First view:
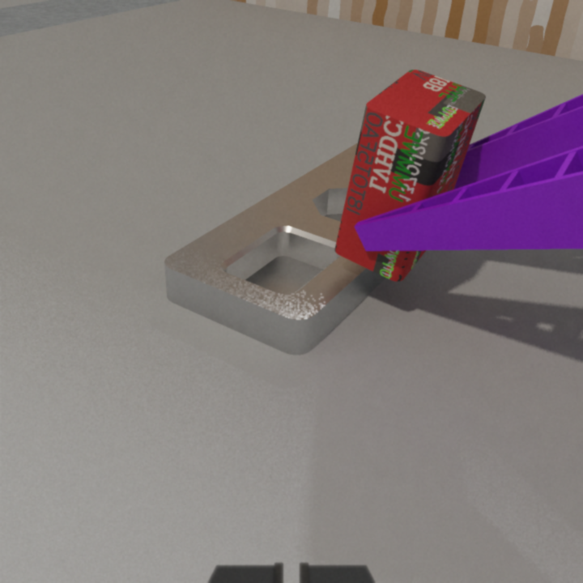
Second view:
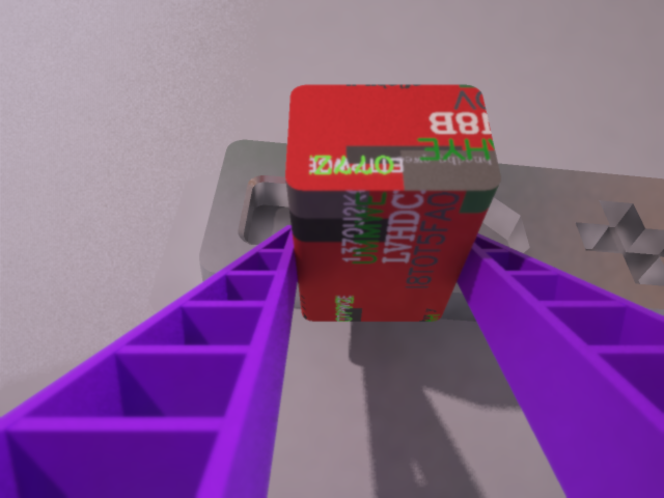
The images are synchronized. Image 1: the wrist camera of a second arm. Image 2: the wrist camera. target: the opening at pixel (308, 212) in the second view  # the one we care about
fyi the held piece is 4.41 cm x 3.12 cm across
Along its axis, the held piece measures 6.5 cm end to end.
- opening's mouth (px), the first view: (284, 257)
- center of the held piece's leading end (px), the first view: (388, 241)
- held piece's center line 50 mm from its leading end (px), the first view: (417, 136)
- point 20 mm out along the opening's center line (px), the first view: (286, 216)
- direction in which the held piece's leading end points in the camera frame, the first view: [-0.12, 0.73, 0.67]
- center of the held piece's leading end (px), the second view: (370, 276)
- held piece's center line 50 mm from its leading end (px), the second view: (383, 176)
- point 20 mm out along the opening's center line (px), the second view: (312, 173)
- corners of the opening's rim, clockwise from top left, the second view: (253, 177), (368, 187), (369, 250), (241, 240)
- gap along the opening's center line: 11 mm
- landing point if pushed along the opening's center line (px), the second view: (365, 296)
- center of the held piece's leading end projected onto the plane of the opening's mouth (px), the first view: (384, 263)

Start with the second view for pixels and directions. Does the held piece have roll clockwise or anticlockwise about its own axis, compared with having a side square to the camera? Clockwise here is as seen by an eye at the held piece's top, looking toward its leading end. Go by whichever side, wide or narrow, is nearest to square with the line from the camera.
anticlockwise

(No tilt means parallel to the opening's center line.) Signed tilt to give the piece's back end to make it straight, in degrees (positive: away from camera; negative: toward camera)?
+9°

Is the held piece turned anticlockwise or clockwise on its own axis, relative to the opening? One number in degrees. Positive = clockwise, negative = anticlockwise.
-2

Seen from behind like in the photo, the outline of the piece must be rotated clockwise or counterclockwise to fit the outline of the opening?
clockwise

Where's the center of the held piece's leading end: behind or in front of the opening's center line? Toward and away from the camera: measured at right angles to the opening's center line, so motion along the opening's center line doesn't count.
in front

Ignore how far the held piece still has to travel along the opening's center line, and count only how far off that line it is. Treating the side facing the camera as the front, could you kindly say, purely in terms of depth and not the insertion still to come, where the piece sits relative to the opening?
In front of it

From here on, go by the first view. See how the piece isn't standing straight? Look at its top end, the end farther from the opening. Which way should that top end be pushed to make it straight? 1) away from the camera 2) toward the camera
1
